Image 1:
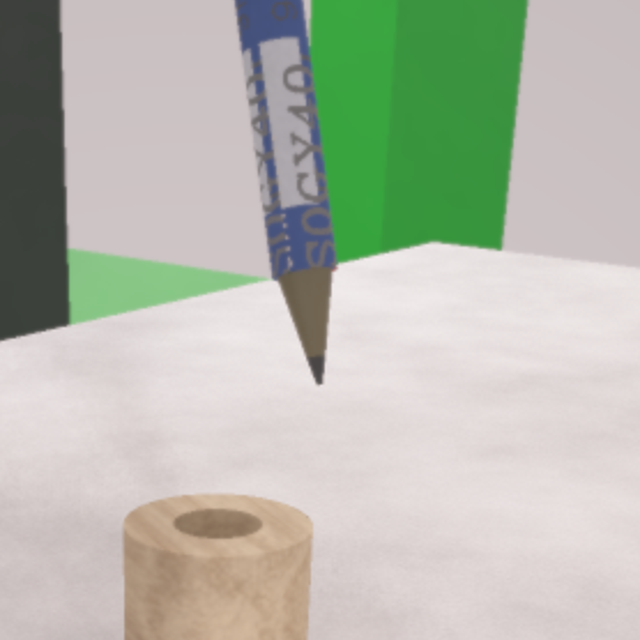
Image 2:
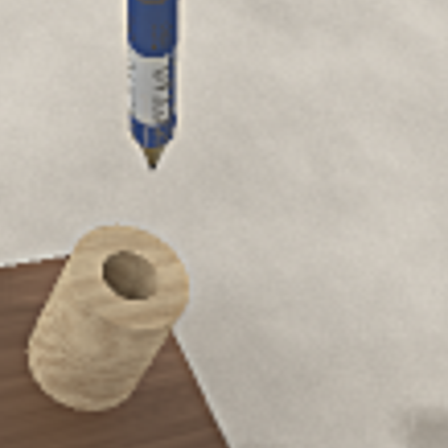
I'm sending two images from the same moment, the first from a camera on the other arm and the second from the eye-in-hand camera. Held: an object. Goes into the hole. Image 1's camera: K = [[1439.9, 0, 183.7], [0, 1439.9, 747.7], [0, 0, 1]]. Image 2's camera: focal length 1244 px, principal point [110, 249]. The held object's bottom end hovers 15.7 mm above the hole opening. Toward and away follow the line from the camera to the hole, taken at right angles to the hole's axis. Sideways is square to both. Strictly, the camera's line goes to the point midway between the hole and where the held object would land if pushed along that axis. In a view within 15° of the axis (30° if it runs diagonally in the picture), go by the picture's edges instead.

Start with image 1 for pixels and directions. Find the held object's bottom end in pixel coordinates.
[319, 384]
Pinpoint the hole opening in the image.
[218, 523]
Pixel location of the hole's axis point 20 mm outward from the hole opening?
[221, 346]
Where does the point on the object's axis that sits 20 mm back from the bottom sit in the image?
[294, 197]
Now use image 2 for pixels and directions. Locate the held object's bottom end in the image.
[152, 168]
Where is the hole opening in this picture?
[130, 275]
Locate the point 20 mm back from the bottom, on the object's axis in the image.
[153, 99]
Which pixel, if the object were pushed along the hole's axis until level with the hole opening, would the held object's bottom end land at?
[123, 224]
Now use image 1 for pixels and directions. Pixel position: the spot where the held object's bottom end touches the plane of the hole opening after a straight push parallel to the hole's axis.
[312, 521]
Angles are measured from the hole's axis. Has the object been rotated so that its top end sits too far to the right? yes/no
no
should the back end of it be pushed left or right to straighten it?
right
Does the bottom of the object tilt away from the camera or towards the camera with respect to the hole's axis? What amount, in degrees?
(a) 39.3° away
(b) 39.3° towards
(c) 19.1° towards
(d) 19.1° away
c
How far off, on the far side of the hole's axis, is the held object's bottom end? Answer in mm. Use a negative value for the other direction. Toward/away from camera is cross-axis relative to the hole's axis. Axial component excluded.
2
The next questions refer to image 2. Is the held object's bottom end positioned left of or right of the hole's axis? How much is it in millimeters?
5 mm left
